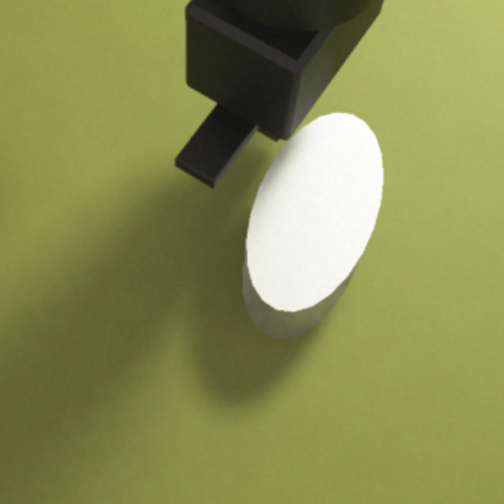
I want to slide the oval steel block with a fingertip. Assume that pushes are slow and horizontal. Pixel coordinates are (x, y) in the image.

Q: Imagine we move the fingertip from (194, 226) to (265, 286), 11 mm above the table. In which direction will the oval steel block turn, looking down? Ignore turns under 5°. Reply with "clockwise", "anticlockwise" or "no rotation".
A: anticlockwise
